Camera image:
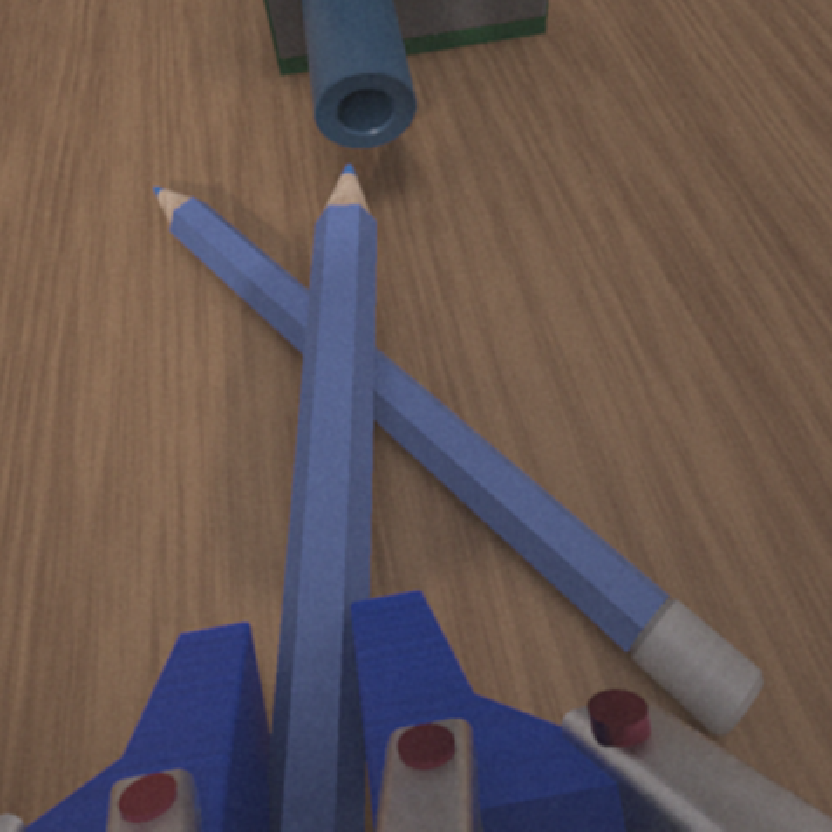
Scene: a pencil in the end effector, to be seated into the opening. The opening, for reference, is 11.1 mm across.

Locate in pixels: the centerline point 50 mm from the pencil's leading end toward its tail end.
(335,420)
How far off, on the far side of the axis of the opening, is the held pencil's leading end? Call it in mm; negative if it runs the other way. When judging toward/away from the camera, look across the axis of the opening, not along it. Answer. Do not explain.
-2.5
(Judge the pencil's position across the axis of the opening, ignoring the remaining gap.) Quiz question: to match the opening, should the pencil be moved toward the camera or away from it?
Away from it
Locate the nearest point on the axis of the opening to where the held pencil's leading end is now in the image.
(375,171)
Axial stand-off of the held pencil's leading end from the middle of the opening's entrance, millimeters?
16.4 mm
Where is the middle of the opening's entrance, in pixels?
(365,112)
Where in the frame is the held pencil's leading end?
(349,166)
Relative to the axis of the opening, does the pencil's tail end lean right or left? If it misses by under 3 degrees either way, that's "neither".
Left
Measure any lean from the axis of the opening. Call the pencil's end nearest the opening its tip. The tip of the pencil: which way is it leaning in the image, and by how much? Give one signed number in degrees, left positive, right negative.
-8°
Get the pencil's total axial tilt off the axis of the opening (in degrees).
8 degrees
